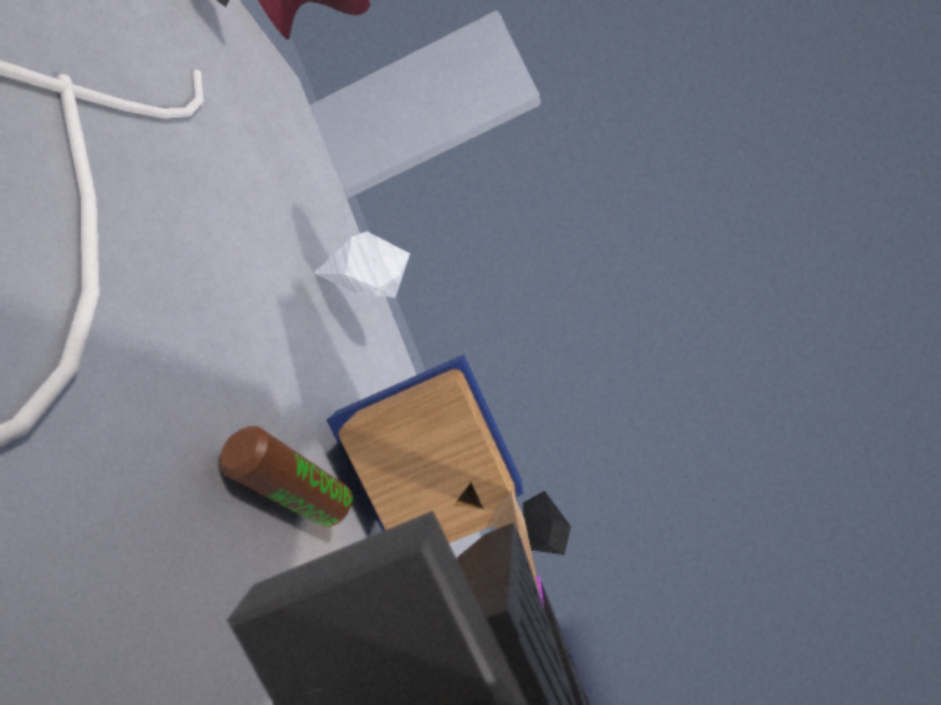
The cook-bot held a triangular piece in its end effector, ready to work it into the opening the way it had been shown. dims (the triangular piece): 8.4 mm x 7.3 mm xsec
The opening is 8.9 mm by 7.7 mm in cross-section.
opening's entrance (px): [469, 499]
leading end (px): [509, 507]
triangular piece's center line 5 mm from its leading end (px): [510, 514]
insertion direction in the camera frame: [0.04, -0.15, 0.99]
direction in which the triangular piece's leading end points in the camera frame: [0.01, -0.09, 1.00]
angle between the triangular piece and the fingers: 4°
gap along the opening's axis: 0 mm
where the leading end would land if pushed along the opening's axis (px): [509, 506]
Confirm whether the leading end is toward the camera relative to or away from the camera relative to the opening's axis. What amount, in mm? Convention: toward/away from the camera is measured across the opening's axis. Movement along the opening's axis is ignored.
away, 2 mm
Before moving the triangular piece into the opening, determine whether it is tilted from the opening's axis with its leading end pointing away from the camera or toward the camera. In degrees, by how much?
away, 4°
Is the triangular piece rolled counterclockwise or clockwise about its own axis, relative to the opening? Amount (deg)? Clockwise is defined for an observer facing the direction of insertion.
0°
